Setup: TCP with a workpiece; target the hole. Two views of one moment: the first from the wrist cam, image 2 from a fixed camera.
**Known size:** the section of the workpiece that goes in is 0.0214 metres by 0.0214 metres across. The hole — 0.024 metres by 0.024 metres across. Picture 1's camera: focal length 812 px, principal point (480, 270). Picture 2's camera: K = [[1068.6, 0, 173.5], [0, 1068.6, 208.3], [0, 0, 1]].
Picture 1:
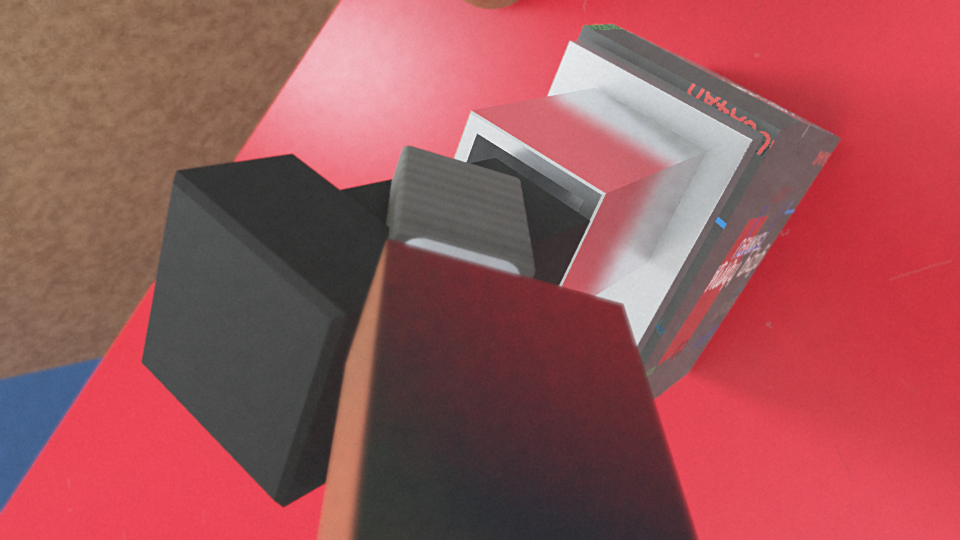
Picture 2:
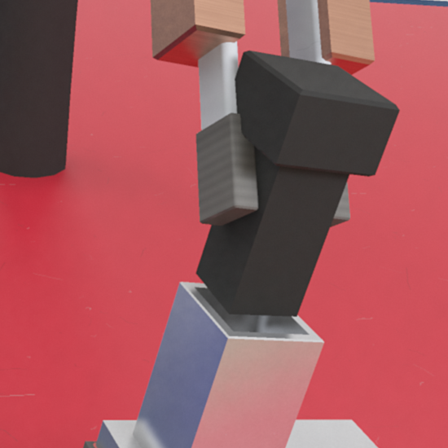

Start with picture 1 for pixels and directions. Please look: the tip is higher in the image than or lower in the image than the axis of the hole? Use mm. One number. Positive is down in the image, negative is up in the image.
+3.9
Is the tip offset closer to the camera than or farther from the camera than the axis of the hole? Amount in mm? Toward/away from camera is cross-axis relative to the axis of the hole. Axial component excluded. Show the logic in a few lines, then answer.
Picture 1: tip at (519, 239), hole at (505, 222)
Picture 2: tip at (245, 294), hole at (251, 310)
Let g be the gap along the axis, d the offset away from picture 1's camera, and s the offset downward in picture 1
s ≈ 3.9 mm
In picture 1 it looks -1.2 mm out along the axis: 0.58 g + 0.82 d - 0.02 s = -1.2
In picture 2 it looks 3.6 mm out along the axis: 0.92 g - 0.02 d + 0.39 s = 3.6
Solving: g = 2.2 mm, d = -2.9 mm
Answer: closer, 2.9 mm
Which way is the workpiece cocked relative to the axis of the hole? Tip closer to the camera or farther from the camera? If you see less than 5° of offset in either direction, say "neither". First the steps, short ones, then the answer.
If it were straight, the workpiece would be seen about 35° from end-on
It's seen about 36° from end-on
Its tail end leans 36 - 35 = 1° farther from the camera, so its tip points closer to the camera
Answer: neither
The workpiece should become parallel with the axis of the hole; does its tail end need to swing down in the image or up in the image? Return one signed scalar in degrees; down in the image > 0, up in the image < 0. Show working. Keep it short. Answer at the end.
Tip at (519, 239)
50 mm back along its center line: (310, 313)
If it were straight, that would be at (319, 326)
The difference has a component of 16.0 px up in the image
At about 7.61 px/mm, that's 16.0 / 7.61 = 2.1 mm
Its tail end leans asin(2.1 / 50) = 2° that way, so its tip points down in the image
Answer: +2
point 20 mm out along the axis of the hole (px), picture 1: (439, 248)
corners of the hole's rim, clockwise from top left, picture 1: (477, 133), (583, 200), (532, 309), (437, 241)
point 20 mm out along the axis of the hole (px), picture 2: (273, 244)
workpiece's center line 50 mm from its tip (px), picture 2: (304, 126)
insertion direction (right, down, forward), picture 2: [-0.27, 0.91, 0.32]
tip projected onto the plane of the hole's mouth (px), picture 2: (243, 301)
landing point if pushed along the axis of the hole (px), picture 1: (525, 236)
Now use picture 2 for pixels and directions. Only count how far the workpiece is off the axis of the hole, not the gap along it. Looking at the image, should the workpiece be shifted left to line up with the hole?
No
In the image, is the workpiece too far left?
Yes
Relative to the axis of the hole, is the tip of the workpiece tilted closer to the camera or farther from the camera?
farther
